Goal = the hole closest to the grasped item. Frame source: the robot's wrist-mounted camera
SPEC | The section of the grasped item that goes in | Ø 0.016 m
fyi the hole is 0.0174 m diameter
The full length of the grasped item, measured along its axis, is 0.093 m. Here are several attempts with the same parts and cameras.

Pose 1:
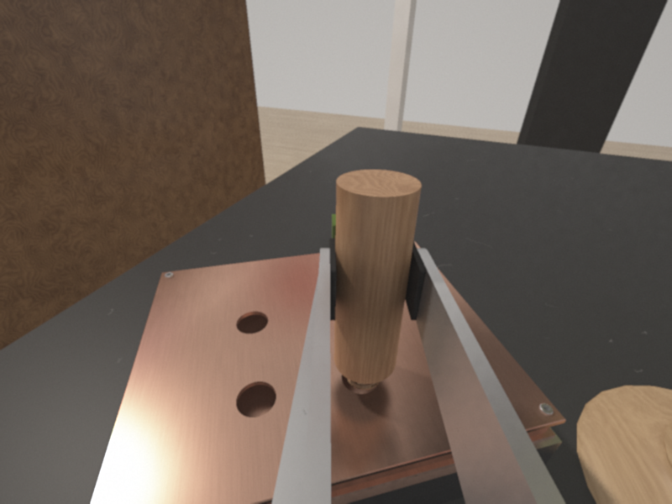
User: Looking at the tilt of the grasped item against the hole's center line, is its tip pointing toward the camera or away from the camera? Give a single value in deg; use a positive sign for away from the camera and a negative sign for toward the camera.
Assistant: -3
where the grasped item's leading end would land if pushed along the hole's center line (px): (363, 378)
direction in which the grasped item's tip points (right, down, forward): [-0.01, 0.86, 0.50]

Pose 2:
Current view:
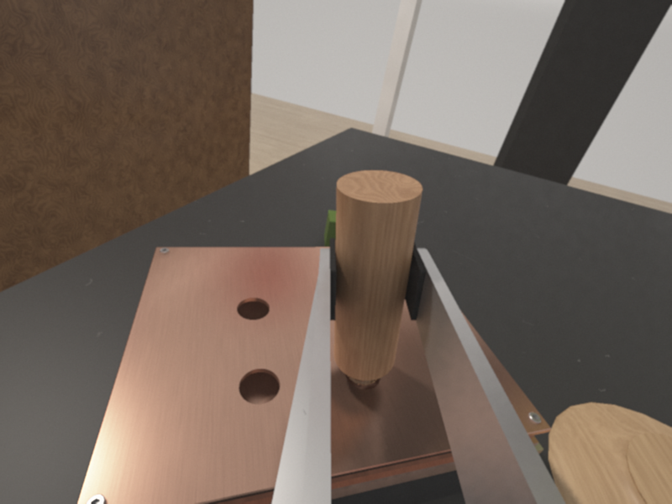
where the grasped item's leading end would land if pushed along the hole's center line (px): (362, 373)
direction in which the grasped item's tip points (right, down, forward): [-0.01, 0.84, 0.55]

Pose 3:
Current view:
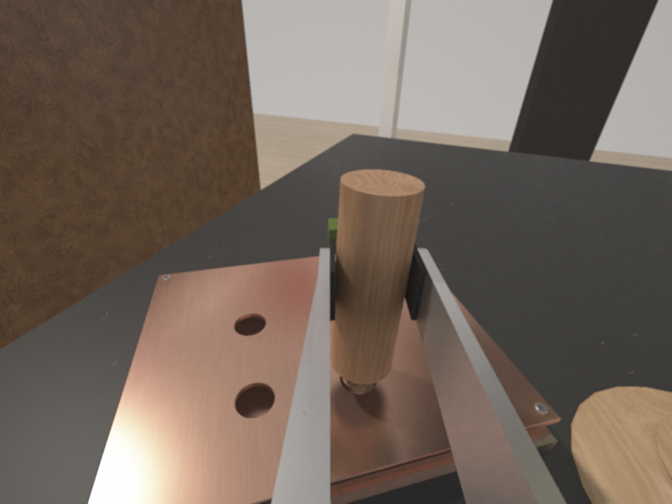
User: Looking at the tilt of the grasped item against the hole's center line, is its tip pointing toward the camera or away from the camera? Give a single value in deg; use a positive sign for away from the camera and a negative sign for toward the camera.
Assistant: -3
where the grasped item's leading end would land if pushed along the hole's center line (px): (358, 381)
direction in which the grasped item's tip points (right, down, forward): [-0.05, 0.87, 0.49]

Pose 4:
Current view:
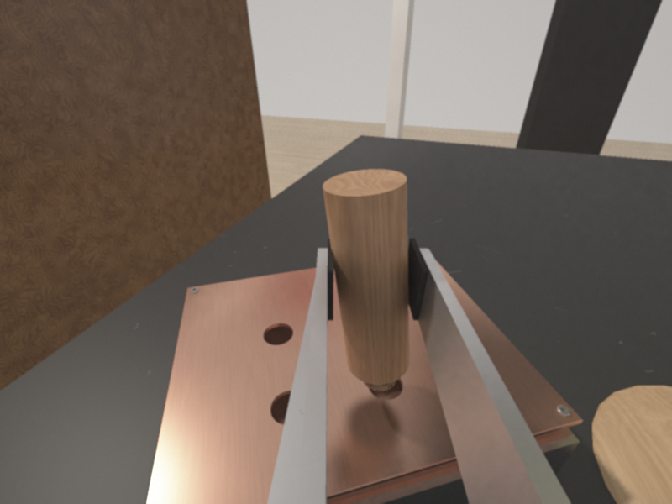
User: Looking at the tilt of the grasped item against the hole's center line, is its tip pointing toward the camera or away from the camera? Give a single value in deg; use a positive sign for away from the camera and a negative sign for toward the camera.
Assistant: -2
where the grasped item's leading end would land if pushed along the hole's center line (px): (377, 395)
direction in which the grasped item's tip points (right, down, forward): [0.12, 0.87, 0.48]

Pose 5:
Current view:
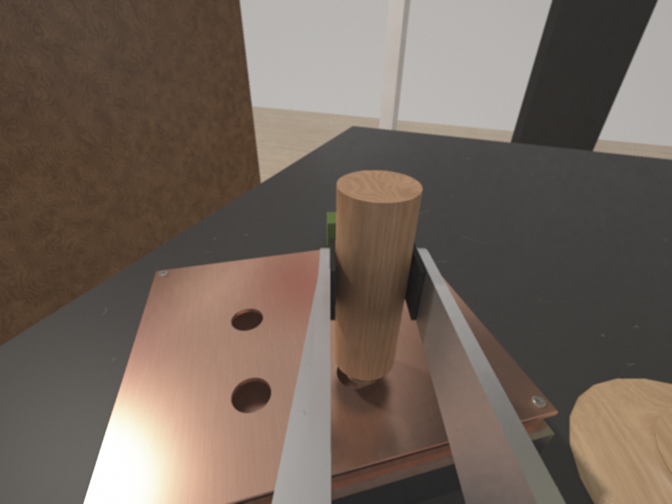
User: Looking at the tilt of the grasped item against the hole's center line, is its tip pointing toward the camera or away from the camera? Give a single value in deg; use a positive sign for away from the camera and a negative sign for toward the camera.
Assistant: 0
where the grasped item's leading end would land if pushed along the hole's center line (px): (362, 371)
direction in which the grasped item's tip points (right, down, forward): [-0.01, 0.84, 0.55]

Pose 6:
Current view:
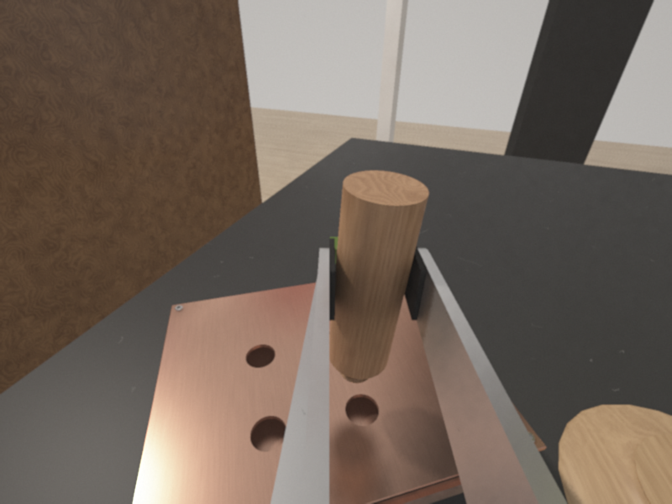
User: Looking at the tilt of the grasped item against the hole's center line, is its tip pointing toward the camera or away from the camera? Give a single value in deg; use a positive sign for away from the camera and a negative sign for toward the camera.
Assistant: 0
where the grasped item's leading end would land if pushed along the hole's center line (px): (352, 404)
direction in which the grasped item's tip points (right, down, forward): [-0.07, 0.82, 0.56]

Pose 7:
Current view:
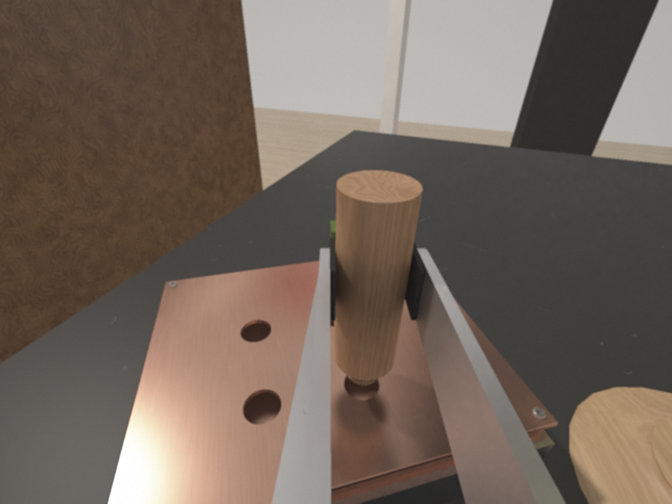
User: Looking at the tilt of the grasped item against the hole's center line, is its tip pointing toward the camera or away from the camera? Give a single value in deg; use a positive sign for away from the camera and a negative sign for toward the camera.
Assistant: 0
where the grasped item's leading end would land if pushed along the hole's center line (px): (361, 383)
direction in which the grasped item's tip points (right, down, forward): [-0.01, 0.84, 0.55]
